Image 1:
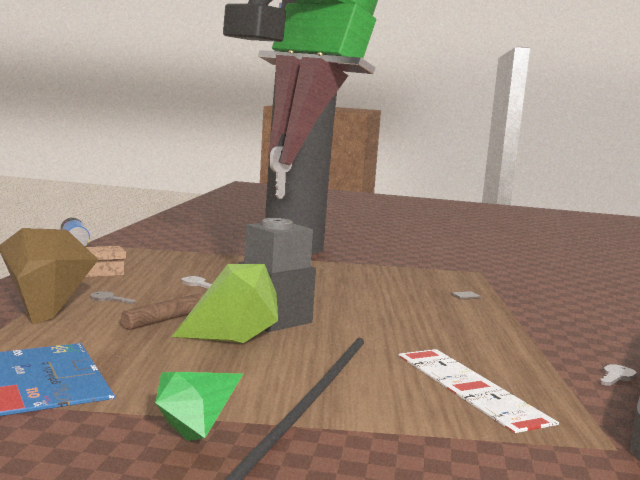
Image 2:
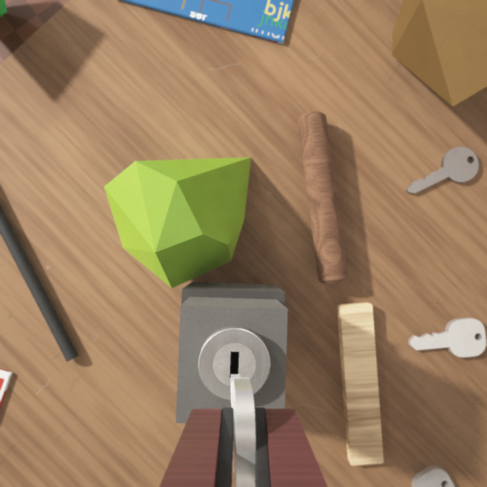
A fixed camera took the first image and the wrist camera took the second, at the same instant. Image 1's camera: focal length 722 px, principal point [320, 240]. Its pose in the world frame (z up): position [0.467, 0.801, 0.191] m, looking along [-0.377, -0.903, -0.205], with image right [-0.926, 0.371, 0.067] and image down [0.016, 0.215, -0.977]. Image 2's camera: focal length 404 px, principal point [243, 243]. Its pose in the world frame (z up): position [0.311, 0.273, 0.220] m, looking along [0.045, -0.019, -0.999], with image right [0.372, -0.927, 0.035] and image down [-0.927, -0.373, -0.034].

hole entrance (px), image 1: [277, 220]
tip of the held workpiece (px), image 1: [279, 198]
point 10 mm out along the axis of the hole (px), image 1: [278, 208]
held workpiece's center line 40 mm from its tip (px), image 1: [281, 148]
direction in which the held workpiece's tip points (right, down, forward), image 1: [-0.05, 0.98, 0.17]
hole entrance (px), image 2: [234, 364]
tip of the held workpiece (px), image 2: [235, 384]
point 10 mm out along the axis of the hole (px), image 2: [234, 373]
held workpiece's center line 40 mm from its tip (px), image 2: [245, 452]
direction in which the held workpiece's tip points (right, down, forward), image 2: [-0.07, 0.02, 1.00]
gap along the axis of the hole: 18.1 mm
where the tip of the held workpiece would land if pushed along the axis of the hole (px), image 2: [234, 367]
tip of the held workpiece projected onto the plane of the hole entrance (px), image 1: [278, 220]
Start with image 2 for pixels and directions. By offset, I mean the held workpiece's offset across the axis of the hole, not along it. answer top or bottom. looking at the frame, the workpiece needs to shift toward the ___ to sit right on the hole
top
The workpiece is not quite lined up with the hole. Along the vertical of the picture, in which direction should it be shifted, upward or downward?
Upward
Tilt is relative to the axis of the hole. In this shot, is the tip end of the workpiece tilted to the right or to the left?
It's tilted to the left.
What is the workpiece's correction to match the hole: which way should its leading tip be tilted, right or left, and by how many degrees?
Right, 2 degrees
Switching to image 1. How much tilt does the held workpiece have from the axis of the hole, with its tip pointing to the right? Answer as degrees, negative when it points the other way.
1
